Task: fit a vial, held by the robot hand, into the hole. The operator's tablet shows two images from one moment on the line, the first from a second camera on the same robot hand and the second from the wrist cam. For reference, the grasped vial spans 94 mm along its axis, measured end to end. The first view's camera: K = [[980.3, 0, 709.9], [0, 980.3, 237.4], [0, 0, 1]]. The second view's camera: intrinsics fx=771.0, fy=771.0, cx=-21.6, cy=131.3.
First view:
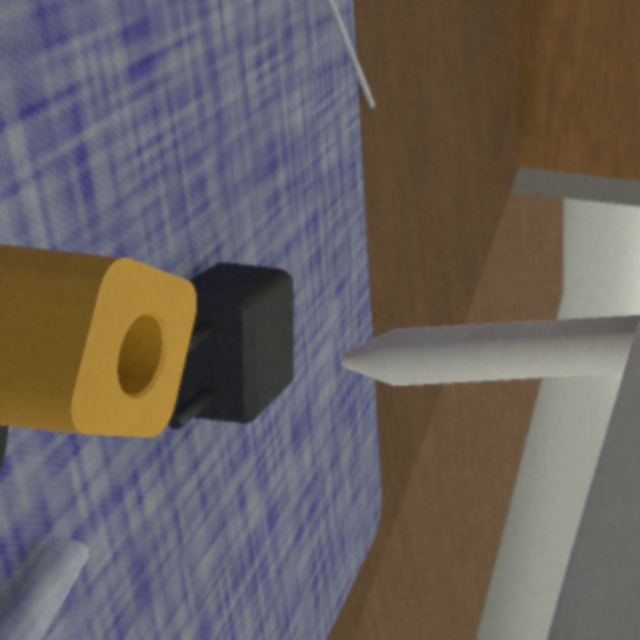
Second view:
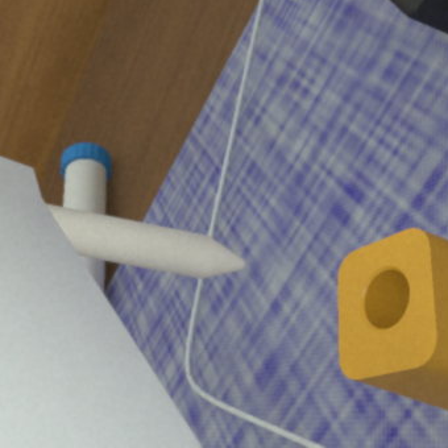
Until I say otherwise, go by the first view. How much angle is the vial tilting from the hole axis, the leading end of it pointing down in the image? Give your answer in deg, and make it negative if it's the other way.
+9
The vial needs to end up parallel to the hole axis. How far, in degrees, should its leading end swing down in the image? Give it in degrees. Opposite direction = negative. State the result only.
-9
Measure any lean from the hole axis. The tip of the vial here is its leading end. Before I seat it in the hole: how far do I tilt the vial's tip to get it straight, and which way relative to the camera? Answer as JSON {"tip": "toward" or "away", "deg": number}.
{"tip": "toward", "deg": 4}
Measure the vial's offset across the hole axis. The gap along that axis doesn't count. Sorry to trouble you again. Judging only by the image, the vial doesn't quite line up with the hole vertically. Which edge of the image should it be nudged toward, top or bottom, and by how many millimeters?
Bottom, 2.6 mm
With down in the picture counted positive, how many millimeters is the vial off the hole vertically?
-2.6 mm
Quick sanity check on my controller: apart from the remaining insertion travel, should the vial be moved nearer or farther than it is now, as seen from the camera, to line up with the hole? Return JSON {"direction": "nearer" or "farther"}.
{"direction": "farther"}
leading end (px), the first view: (344, 360)
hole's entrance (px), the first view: (143, 355)
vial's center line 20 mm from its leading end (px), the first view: (472, 352)
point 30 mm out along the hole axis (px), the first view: (335, 376)
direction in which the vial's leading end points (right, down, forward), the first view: [-1.00, 0.06, 0.02]
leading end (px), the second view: (241, 264)
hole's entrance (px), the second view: (383, 297)
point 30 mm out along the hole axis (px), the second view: (256, 253)
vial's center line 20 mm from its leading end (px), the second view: (145, 245)
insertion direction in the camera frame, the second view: [0.93, 0.33, 0.16]
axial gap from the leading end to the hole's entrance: 31.5 mm
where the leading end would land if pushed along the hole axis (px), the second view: (375, 310)
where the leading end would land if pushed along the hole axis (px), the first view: (140, 337)
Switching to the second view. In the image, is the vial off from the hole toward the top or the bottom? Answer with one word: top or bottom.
bottom
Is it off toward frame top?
No
